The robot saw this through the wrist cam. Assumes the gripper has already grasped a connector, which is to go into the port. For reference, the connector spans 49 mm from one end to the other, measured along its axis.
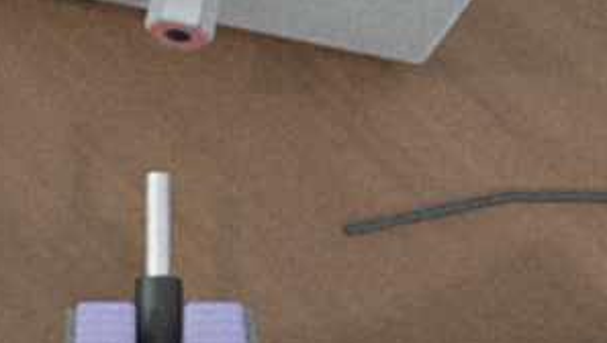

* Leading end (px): (158, 173)
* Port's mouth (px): (178, 35)
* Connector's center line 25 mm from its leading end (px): (158, 322)
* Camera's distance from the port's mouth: 15.2 cm
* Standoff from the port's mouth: 19 mm
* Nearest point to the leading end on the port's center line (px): (152, 153)
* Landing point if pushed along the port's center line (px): (182, 62)

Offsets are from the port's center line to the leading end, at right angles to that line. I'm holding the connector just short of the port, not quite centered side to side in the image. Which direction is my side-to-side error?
Rightward.

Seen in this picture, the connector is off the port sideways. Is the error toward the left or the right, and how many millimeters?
Toward the right, 2 mm

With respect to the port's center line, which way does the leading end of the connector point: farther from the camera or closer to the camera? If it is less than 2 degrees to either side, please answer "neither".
neither

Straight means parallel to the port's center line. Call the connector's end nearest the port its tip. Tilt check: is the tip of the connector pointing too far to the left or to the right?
left

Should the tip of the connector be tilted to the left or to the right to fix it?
The tip should be tilted to the right.

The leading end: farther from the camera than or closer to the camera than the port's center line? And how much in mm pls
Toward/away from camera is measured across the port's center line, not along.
Farther, 9 mm

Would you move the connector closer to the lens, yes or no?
Yes
